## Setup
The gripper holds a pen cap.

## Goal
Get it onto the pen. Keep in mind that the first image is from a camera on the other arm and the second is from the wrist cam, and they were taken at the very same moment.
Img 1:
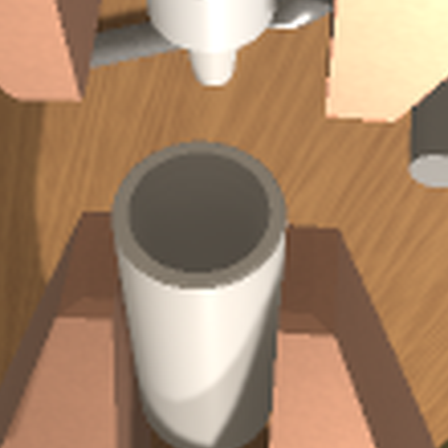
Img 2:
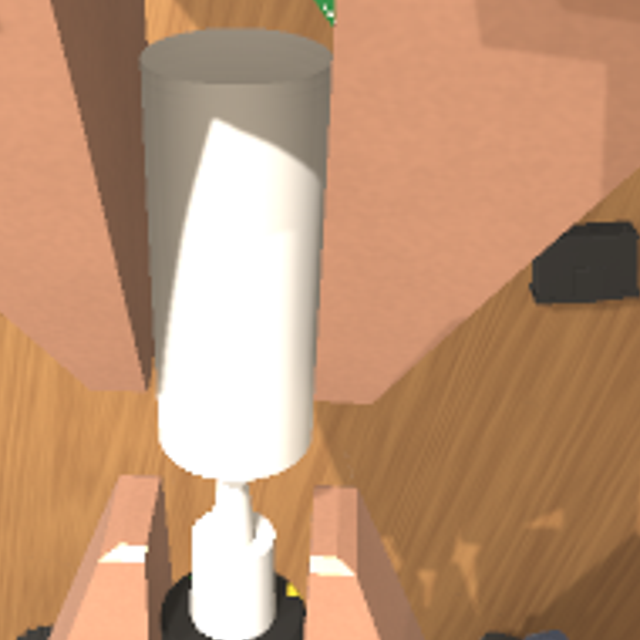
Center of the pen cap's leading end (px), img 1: (198,211)
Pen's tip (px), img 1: (213,70)
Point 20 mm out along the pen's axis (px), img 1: (217,207)
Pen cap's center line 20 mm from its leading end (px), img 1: (204,321)
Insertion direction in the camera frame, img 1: [-0.02, -0.30, -0.95]
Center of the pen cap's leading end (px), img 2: (235,434)
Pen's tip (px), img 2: (233,478)
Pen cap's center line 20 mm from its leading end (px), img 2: (236,245)
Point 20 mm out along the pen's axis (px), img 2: (232,314)
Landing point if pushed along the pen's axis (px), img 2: (235,518)
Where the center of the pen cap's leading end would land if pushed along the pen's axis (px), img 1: (194,136)
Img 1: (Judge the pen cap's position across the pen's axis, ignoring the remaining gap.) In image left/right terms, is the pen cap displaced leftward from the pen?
Yes
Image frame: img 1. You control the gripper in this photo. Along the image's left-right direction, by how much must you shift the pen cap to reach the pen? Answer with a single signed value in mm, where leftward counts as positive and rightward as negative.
-1.6 mm
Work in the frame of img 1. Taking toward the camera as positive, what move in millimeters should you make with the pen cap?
-6.0 mm
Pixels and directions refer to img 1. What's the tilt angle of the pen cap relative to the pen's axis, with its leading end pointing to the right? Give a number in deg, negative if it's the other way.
0
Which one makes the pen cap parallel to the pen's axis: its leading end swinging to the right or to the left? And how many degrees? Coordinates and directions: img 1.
0°
